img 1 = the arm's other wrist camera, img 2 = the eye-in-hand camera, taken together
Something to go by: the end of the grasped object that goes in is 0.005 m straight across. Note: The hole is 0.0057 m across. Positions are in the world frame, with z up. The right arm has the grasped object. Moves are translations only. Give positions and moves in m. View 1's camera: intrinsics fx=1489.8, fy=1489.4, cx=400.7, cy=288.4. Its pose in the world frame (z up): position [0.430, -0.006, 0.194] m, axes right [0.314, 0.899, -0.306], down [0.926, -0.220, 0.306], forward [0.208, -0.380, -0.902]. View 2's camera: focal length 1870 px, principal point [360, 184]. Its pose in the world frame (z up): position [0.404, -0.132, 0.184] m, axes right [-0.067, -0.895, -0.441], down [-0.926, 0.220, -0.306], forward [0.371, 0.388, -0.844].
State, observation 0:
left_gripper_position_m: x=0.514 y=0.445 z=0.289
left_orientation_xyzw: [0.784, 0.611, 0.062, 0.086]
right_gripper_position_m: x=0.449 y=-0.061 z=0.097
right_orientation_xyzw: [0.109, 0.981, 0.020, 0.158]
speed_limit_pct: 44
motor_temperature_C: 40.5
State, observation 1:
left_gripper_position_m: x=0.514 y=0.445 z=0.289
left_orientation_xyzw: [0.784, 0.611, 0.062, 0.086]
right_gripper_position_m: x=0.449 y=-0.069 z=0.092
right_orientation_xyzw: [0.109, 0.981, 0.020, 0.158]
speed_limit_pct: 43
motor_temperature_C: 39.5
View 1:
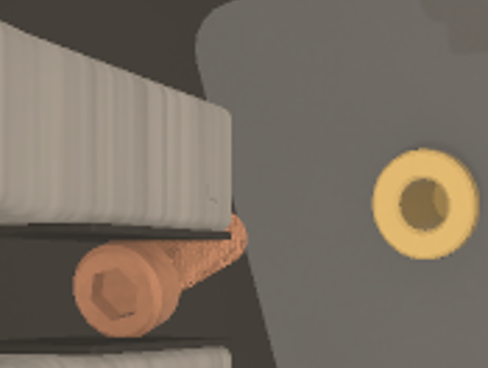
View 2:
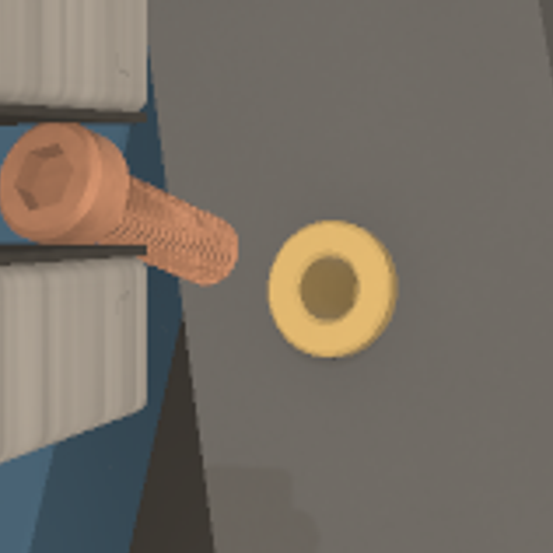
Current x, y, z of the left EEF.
x=0.514 y=0.445 z=0.289

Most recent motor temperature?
39.5 C
